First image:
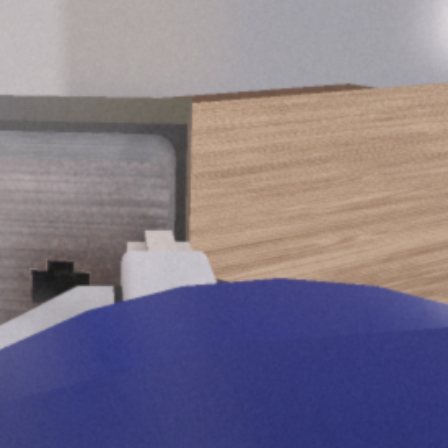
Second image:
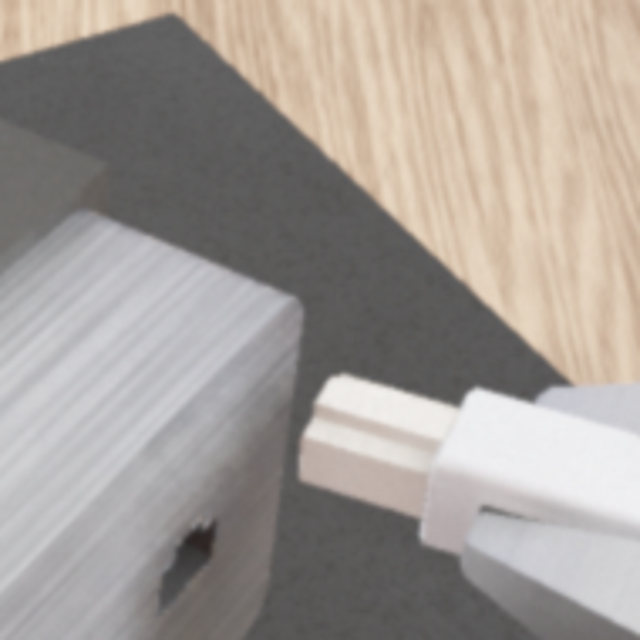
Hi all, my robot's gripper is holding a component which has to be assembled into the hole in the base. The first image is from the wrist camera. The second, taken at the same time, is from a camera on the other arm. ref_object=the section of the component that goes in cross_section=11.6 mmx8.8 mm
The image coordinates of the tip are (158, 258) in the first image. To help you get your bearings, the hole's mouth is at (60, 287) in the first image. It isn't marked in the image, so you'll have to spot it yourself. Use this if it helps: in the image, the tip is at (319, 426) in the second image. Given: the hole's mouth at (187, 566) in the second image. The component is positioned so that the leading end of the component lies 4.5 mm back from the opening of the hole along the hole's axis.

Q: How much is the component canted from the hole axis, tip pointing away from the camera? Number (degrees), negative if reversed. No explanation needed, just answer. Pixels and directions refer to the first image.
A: +5
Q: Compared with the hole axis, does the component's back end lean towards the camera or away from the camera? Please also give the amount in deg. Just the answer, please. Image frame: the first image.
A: towards, 5 degrees
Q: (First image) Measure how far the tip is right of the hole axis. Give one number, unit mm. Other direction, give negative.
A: +15.8
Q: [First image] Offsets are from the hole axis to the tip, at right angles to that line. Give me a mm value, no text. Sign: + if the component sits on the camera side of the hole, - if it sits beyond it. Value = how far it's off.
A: 15.0
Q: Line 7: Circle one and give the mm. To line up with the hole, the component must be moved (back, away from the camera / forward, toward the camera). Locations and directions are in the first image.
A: Back, away from the camera, 15.0 mm
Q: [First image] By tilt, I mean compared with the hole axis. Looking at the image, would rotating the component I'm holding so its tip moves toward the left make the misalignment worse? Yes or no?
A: Yes
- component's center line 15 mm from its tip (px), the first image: (163, 287)
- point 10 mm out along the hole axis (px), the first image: (49, 308)
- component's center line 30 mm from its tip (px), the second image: (577, 505)
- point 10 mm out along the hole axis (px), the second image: (263, 604)
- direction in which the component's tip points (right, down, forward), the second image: [-0.89, -0.32, 0.33]
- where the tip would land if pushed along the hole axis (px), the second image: (284, 411)
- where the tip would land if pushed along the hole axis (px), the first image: (159, 250)
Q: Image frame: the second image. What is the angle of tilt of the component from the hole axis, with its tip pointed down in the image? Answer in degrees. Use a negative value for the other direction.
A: +7
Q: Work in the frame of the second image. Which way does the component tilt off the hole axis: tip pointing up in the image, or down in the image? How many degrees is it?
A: down, 7 degrees
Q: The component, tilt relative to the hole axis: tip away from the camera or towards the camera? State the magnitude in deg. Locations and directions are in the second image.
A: towards, 4 degrees
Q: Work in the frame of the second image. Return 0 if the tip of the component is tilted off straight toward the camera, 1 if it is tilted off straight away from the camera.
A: 0
